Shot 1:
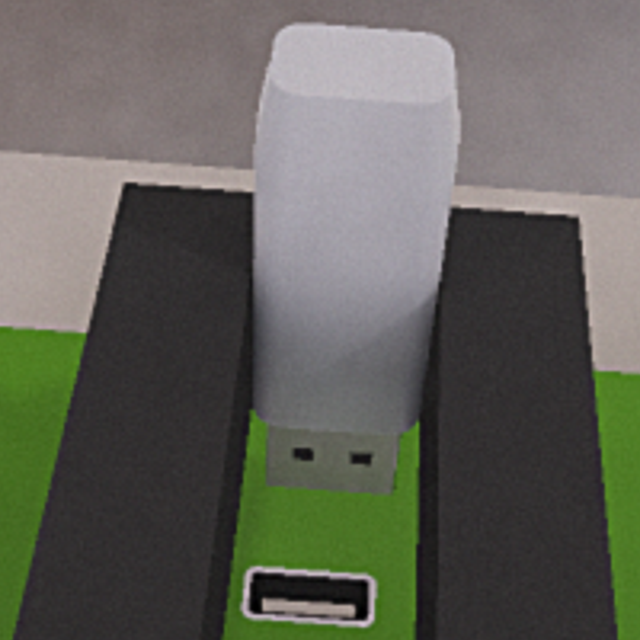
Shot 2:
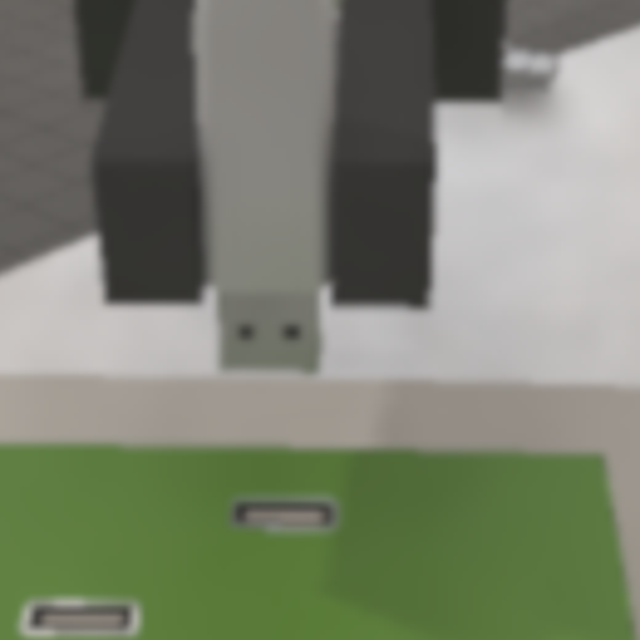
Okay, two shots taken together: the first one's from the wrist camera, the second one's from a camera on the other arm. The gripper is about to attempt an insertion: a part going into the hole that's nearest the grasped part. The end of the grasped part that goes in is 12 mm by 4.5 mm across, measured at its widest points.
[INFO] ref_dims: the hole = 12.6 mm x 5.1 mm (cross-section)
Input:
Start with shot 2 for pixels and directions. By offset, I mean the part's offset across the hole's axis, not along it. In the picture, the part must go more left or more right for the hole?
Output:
More right
